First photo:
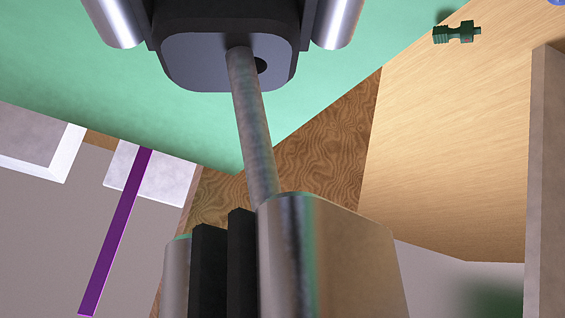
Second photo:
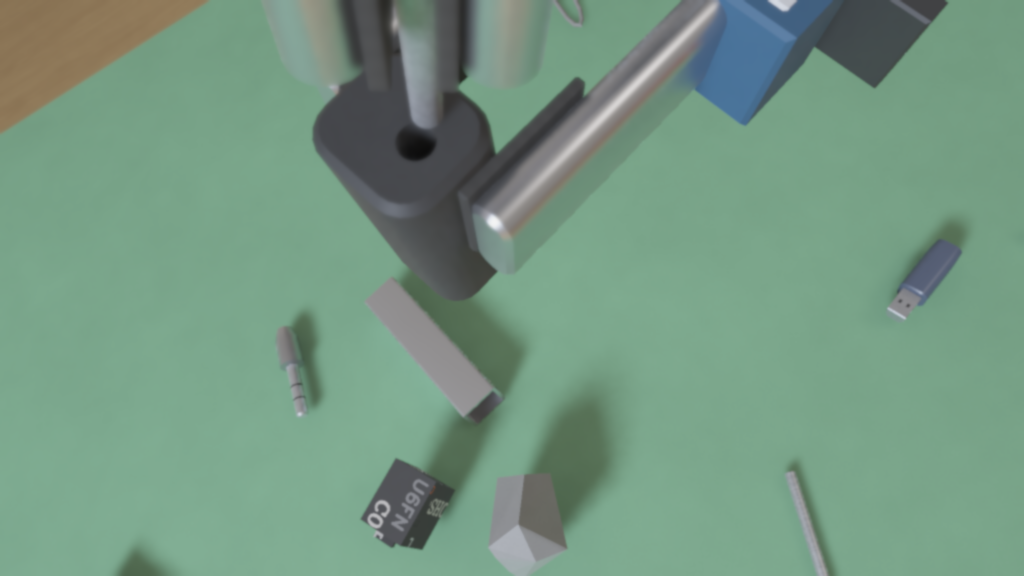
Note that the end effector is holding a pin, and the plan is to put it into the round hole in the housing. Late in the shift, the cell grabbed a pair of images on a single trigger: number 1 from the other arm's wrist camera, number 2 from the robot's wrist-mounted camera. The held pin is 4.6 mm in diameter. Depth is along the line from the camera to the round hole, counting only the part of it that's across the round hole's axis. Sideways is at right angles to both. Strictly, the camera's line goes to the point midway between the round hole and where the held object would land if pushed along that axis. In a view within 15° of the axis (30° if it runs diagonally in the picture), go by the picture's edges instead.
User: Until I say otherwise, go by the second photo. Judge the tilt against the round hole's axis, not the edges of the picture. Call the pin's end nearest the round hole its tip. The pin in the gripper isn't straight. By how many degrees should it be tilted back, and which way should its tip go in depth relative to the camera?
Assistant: 7°, tip toward the camera
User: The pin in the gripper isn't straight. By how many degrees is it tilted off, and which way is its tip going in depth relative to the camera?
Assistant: 7°, tip away from the camera
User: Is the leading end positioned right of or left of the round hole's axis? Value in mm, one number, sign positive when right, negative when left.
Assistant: +3.1
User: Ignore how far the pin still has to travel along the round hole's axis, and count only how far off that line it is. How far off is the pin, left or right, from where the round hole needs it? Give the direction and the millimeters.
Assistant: 3.1 mm right
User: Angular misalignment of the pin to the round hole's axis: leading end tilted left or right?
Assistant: Left
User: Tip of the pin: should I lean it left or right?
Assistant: Right.
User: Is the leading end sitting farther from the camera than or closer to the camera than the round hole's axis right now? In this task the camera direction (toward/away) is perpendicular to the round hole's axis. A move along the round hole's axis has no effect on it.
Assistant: Farther
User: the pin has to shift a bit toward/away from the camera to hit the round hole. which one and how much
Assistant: toward, 3.3 mm
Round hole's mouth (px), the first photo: (249, 66)
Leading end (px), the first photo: (239, 55)
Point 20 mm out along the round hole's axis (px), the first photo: (251, 176)
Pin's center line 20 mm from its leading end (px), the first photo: (260, 168)
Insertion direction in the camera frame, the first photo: [-0.04, -0.95, 0.31]
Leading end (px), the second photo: (427, 113)
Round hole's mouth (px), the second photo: (416, 141)
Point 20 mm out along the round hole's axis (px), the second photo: (382, 66)
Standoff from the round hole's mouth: 0.5 mm
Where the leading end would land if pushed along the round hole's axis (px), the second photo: (427, 115)
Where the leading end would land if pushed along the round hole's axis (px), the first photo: (239, 52)
